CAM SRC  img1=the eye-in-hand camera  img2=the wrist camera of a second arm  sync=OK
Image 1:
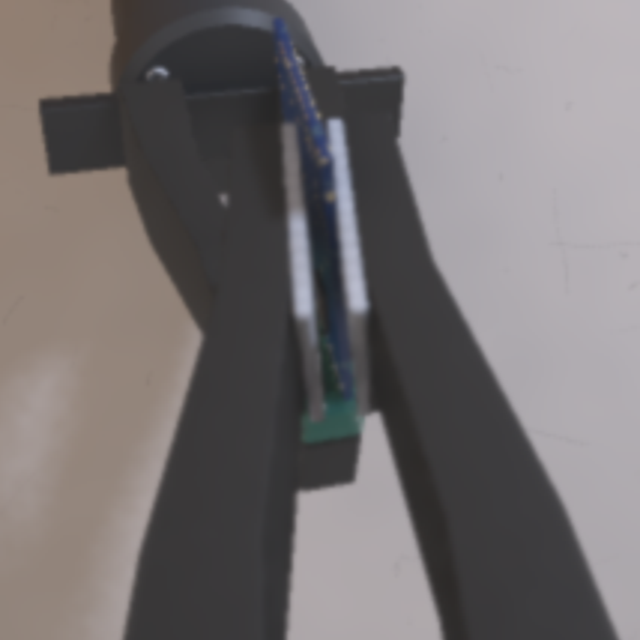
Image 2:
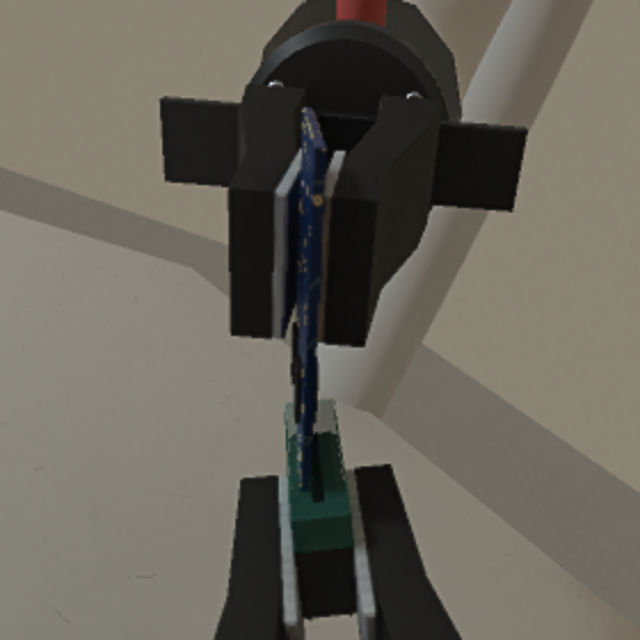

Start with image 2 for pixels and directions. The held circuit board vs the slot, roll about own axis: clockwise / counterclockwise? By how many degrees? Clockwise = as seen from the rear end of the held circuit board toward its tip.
0°
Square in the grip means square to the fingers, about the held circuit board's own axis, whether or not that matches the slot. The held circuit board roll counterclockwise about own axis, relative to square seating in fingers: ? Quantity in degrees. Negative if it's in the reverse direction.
9
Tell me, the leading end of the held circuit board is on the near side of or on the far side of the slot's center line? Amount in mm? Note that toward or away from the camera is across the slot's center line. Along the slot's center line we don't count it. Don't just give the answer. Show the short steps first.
Image 2: tip at (300, 443), slot at (314, 451)
Image 1: tip at (326, 325), slot at (310, 317)
Let g be the gap along the axis, d the offset away from image 2's camera, and s the offset to the right in image 2
s ≈ -2.3 mm
In image 2 it looks 1.6 mm out along the axis: 0.85 g + 0.53 d + 0.01 s = 1.6
In image 1 it looks -1.2 mm out along the axis: 0.64 g - 0.74 d - 0.22 s = -1.2
Solving: g = 0.3 mm, d = 2.6 mm
Final answer: Far side, 2.6 mm
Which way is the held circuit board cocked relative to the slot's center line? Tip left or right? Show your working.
Tip at (300, 443)
50 mm back along its center line: (312, 150)
If it were straight, that would be at (268, 151)
The difference has a component of 44.3 px right
At about 6.85 px/mm, that's 44.3 / 6.85 = 6.5 mm
Its rear end leans asin(6.5 / 50) = 7° that way, so its tip points left
Final answer: Left
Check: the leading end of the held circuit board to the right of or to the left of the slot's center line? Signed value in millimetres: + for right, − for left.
-2.3
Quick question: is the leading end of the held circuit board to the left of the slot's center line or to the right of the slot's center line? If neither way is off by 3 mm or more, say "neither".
neither
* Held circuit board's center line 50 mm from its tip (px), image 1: (302, 102)
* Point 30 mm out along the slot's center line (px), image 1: (319, 190)
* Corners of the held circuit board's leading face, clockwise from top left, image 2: (293, 403), (301, 403), (309, 491), (300, 491)
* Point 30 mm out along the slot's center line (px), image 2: (298, 291)
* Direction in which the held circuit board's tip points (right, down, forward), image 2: [-0.07, 0.81, 0.58]
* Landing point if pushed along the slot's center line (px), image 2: (300, 445)
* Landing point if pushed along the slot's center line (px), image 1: (326, 326)
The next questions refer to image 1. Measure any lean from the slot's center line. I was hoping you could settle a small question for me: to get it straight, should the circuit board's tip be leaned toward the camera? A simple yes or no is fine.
Yes
